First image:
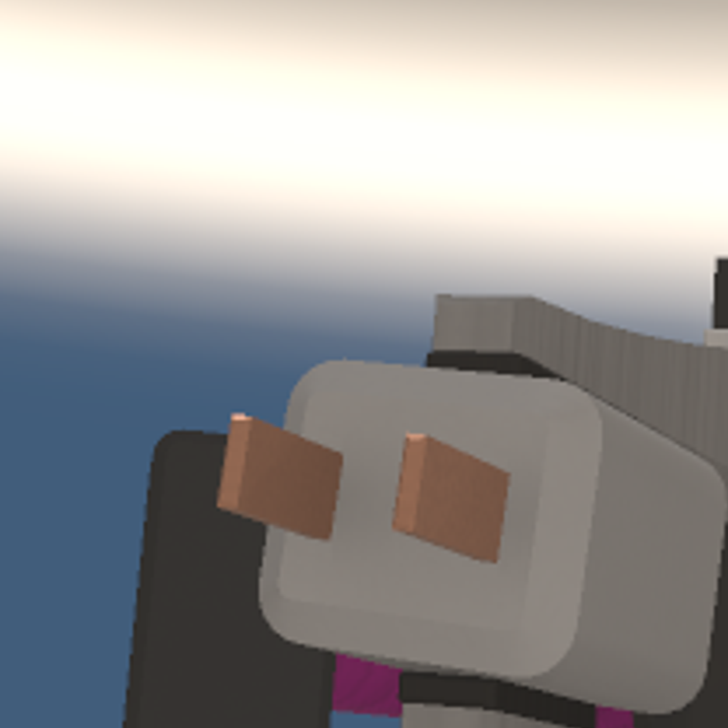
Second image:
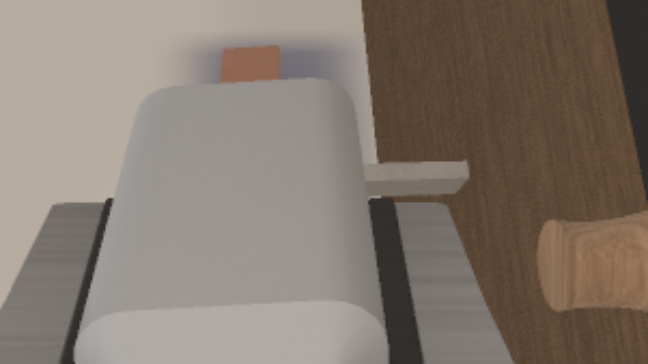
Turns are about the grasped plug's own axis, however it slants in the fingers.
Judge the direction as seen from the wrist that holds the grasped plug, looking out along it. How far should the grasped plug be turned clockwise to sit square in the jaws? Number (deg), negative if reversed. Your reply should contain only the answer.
4.0

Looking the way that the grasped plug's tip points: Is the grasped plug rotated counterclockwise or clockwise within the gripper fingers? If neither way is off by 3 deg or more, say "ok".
counterclockwise
